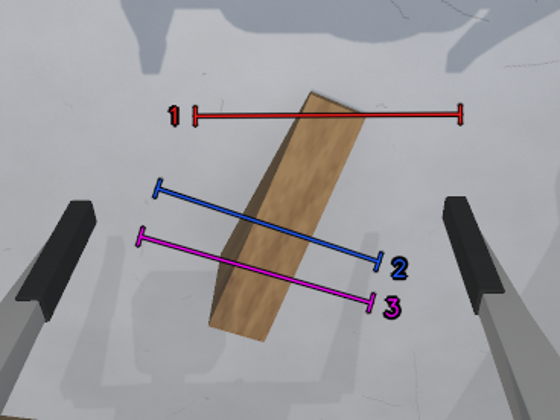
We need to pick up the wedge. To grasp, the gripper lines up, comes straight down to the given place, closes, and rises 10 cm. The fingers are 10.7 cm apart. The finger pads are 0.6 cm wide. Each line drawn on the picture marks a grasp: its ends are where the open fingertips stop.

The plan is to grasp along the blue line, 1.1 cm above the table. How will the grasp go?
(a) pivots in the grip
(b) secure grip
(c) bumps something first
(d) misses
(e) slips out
b
